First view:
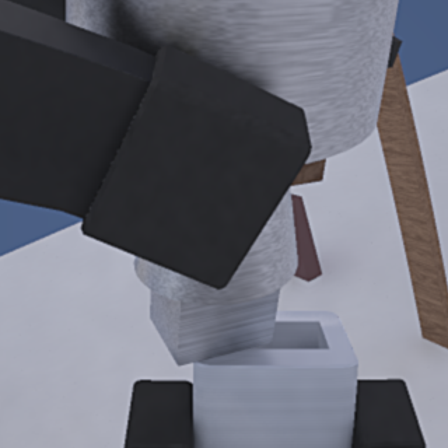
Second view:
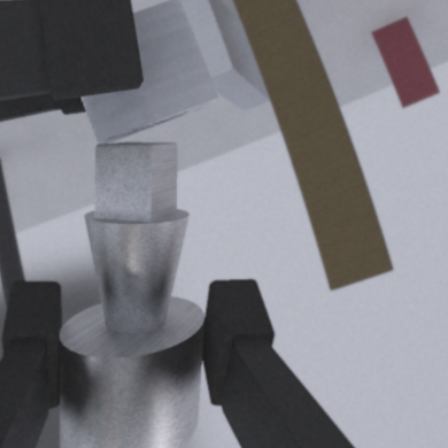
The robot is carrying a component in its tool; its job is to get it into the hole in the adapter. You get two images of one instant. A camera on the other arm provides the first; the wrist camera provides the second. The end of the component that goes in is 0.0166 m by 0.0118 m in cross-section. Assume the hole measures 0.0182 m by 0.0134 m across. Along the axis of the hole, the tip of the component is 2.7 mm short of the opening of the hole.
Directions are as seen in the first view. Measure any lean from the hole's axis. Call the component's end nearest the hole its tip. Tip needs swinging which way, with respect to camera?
Toward the camera.

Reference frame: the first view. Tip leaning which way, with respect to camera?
Away from the camera.

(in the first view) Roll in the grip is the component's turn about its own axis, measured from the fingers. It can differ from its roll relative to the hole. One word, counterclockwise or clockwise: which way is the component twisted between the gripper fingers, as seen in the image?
counterclockwise

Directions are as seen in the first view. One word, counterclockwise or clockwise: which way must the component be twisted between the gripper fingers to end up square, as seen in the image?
clockwise

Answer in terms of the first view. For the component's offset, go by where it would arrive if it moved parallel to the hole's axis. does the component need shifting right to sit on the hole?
yes

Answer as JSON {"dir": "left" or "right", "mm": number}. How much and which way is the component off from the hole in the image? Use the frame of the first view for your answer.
{"dir": "left", "mm": 10}

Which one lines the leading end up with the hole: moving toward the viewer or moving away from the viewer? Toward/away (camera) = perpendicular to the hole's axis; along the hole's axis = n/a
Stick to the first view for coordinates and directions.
Away

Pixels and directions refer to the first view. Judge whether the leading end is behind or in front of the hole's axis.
In front

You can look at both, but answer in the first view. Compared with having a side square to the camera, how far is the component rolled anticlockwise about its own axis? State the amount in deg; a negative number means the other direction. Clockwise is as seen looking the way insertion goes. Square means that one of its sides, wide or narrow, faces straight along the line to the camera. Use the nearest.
28

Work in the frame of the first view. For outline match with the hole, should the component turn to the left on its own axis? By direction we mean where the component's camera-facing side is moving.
Yes

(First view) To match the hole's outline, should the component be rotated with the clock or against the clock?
with
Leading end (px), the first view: (209, 332)
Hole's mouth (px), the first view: (272, 334)
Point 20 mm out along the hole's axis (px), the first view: (275, 221)
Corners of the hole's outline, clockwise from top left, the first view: (219, 321), (319, 321), (329, 349), (219, 349)
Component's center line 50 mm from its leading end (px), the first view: (237, 38)
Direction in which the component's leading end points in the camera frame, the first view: [-0.07, 0.83, 0.55]
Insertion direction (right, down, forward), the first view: [0.00, 0.97, 0.23]
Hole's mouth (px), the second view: (157, 124)
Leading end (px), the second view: (138, 143)
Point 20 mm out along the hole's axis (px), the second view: (187, 208)
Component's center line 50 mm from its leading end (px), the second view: (134, 373)
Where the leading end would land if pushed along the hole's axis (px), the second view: (133, 131)
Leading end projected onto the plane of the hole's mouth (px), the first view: (209, 348)
